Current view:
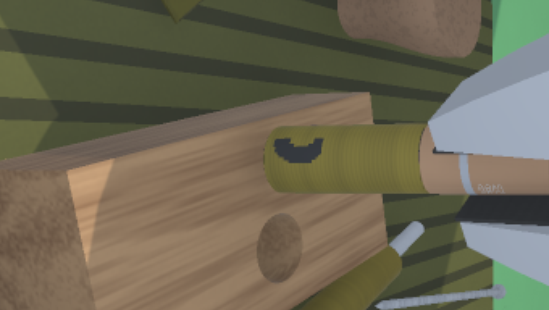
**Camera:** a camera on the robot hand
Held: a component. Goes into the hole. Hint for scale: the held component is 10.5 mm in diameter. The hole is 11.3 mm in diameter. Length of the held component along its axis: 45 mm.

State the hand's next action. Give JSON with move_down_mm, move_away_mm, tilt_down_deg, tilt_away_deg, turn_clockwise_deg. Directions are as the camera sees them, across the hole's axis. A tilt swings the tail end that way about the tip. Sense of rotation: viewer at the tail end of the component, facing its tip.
{"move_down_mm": 14.0, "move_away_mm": 4.5, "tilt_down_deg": 1, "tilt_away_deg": -8, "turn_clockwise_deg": 0}
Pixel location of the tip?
(280, 159)
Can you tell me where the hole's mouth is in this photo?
(280, 248)
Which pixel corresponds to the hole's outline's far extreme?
(302, 246)
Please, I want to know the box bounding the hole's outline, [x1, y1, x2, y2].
[256, 213, 302, 283]
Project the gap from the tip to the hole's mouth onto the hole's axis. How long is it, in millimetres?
2.7 mm
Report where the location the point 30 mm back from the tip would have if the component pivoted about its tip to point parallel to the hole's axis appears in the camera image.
(453, 160)
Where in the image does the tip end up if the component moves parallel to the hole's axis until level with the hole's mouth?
(266, 159)
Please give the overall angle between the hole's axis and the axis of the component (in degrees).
8°
